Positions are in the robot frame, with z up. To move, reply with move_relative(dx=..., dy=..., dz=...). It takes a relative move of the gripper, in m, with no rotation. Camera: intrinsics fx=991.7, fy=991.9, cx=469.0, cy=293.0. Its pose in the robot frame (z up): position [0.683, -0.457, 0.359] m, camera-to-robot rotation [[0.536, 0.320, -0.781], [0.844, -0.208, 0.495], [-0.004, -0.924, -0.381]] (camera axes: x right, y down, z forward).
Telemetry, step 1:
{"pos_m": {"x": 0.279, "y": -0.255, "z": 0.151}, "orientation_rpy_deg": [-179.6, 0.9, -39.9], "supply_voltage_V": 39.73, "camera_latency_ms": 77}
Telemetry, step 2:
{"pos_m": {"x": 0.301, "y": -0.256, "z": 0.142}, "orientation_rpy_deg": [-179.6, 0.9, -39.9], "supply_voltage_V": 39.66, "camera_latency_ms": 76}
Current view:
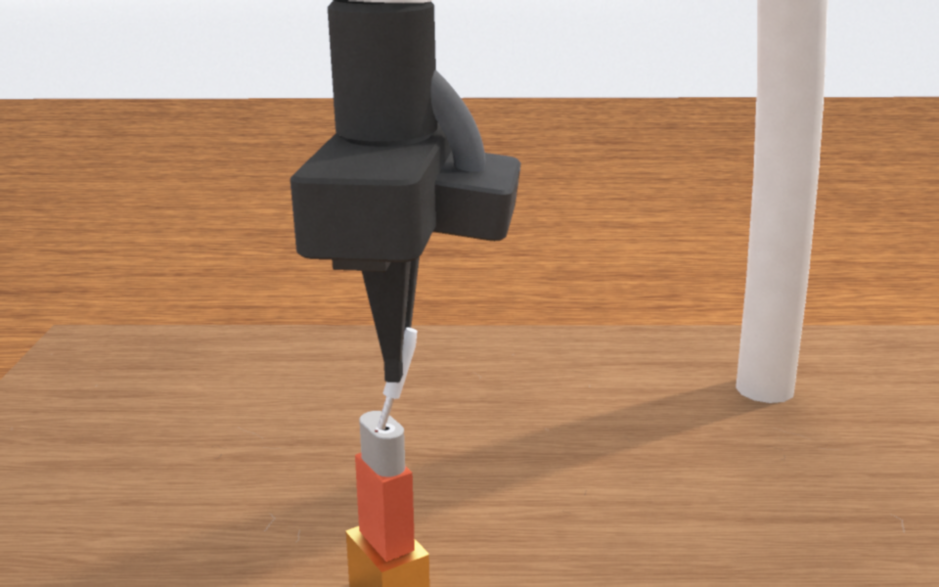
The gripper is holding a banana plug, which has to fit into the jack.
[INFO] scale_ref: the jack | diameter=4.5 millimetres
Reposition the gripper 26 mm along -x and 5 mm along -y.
move_relative(dx=-0.026, dy=-0.005, dz=0.000)

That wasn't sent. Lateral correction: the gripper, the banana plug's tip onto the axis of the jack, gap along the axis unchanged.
move_relative(dx=-0.006, dy=0.006, dz=0.000)
